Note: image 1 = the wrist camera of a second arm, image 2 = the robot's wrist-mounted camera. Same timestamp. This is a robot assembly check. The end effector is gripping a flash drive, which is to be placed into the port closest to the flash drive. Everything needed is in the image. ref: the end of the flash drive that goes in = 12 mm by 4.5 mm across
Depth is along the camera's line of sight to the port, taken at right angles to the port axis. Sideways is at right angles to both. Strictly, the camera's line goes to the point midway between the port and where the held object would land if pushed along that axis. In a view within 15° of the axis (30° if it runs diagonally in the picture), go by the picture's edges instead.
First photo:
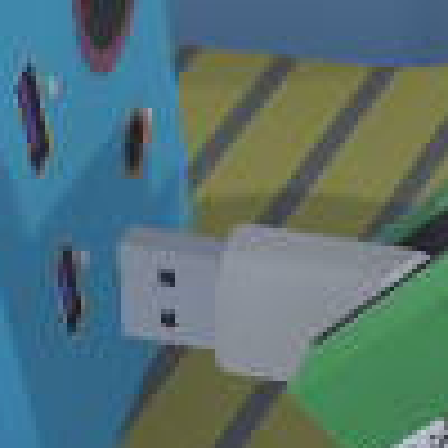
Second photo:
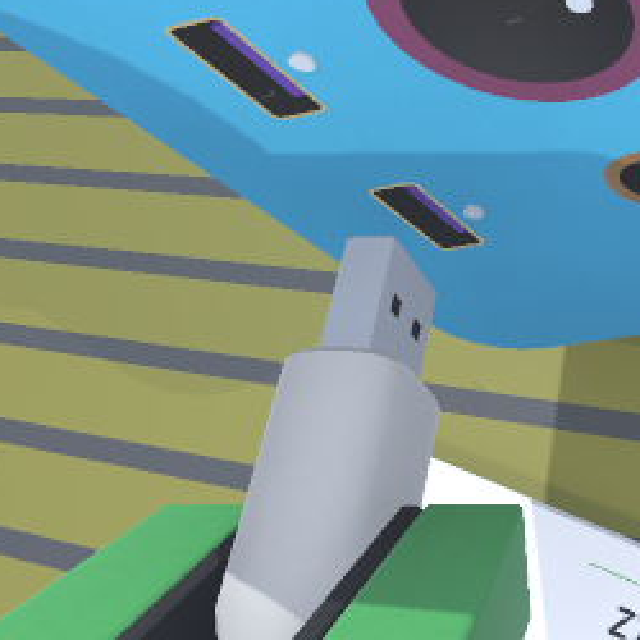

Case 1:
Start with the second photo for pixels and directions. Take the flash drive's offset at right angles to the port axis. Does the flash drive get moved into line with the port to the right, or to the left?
right

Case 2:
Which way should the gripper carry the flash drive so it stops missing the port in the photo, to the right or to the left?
It should carry it to the right.

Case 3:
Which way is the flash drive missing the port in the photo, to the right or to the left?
It's missing it to the left.

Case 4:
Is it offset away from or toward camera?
Toward

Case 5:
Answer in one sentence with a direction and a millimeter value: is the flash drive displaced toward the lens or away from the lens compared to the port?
It is displaced 2.4 mm toward the lens.

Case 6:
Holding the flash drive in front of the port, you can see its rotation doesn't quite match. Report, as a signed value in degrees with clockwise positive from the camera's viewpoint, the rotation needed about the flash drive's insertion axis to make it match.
-16 degrees

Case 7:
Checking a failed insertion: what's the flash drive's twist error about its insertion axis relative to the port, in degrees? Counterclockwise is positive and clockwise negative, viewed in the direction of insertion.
-16°
